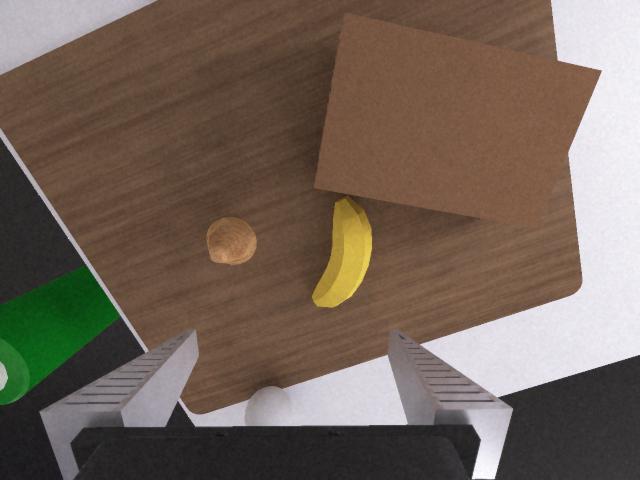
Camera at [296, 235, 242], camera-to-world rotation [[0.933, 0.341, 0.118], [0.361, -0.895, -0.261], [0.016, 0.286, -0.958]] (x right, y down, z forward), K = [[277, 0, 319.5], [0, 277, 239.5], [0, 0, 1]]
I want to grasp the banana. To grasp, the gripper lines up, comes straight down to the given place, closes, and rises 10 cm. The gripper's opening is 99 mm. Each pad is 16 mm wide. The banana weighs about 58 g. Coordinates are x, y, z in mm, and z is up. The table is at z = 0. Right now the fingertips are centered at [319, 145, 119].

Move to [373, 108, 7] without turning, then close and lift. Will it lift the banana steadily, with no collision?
No

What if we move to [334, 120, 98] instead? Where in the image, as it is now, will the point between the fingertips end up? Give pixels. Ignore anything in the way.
[306, 360]

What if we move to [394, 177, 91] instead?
[430, 307]
